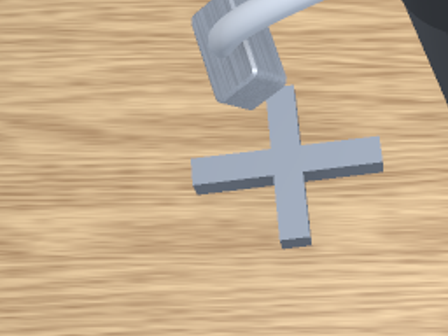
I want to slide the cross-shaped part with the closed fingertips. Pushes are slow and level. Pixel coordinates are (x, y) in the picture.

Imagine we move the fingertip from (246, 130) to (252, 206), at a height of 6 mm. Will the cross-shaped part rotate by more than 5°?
Yes.
